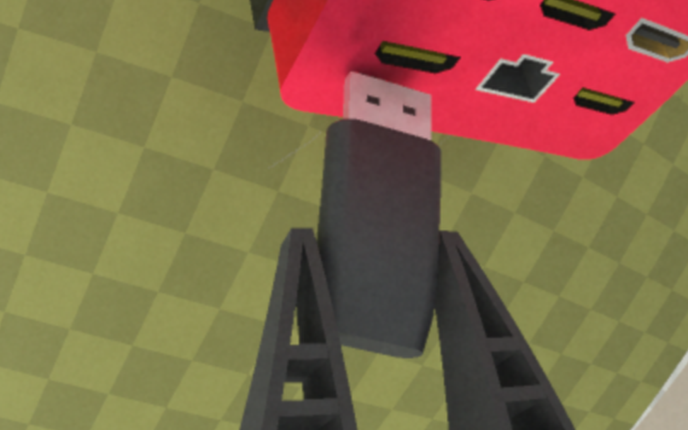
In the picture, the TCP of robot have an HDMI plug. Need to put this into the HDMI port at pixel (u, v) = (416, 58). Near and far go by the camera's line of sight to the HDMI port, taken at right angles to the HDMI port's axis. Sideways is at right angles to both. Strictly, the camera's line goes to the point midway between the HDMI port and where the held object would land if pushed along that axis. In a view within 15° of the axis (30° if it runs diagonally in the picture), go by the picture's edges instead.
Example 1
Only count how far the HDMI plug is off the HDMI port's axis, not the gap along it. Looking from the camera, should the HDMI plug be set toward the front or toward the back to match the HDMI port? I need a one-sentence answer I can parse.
It should be set toward the front.

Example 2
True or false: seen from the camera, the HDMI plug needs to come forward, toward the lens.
True

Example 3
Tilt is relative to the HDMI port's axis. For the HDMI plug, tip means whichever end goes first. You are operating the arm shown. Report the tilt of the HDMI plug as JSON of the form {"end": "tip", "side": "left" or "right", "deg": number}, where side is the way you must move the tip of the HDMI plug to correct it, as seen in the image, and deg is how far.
{"end": "tip", "side": "left", "deg": 12.9}

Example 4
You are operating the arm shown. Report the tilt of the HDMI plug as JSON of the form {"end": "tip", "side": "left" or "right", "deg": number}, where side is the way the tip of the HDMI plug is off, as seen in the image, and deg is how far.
{"end": "tip", "side": "right", "deg": 12.9}

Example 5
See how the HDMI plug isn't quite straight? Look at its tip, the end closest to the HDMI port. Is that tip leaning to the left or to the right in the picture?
Right

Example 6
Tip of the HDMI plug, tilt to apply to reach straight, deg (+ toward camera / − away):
-1.6°

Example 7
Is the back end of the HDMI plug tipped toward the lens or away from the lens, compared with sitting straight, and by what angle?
Away from the lens, 1.6°

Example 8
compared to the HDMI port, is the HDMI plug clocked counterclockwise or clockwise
counterclockwise

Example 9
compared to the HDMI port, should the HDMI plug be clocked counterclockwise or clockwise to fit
clockwise

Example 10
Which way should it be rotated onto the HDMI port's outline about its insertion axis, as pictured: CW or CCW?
CW

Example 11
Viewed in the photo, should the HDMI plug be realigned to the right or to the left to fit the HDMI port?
Right
